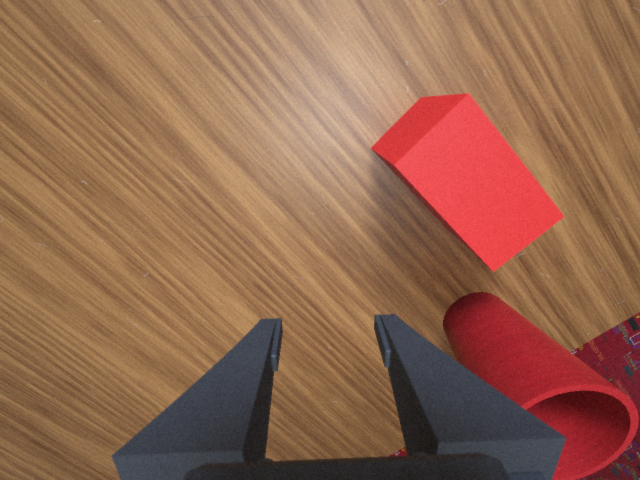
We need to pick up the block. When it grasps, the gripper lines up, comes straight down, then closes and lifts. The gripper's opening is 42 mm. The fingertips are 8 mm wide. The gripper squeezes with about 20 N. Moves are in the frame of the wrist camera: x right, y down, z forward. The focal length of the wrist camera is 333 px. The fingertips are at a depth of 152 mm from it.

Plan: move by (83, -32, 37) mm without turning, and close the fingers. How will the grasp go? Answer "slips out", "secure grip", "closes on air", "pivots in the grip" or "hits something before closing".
slips out

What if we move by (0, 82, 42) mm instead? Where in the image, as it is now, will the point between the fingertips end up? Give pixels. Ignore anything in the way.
(326, 444)

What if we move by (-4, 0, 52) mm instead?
(319, 302)

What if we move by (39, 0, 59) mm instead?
(387, 300)
